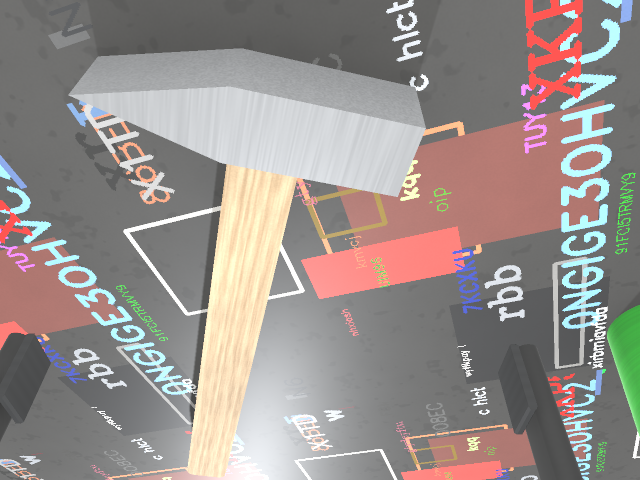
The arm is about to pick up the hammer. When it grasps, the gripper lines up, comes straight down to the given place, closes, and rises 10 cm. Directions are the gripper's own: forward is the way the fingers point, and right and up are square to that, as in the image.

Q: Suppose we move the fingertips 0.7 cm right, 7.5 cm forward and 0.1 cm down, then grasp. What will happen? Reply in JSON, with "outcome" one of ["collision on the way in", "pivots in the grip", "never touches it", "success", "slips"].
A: {"outcome": "success"}
